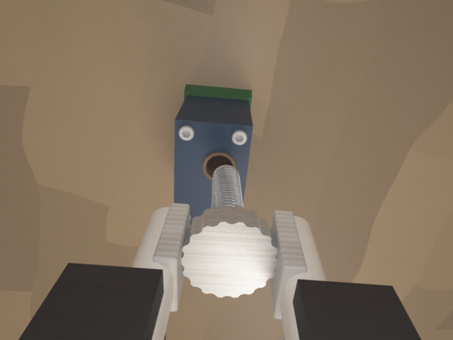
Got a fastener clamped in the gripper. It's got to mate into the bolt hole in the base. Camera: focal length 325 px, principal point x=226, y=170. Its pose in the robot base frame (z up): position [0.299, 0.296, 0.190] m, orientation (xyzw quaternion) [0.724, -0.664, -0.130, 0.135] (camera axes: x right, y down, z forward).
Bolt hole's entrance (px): x=219, y=167
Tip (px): x=226, y=176
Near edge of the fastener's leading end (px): x=226, y=164
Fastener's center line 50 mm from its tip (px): x=229, y=252
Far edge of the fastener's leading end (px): x=225, y=187
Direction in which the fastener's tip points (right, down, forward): [-0.02, -0.44, 0.90]
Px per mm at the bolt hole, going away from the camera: 1.9
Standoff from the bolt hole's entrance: 9.6 mm
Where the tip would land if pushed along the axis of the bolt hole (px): x=226, y=166
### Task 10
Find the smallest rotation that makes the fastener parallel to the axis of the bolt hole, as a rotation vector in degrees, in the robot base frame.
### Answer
[-2, -1, 0]
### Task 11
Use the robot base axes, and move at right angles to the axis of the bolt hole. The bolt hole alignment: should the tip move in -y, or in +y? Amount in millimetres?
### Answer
+y, 3.2 mm
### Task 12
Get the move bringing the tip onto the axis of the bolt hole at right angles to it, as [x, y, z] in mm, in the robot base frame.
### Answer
[-0.9, 3.2, -0.1]
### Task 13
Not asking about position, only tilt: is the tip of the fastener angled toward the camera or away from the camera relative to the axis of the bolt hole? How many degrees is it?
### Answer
Away, 1°
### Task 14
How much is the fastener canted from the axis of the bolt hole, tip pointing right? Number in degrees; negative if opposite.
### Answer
-2
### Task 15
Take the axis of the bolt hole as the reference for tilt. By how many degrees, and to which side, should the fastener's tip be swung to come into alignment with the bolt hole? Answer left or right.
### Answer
2 degrees, right
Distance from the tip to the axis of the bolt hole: 3.3 mm
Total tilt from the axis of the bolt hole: 2°
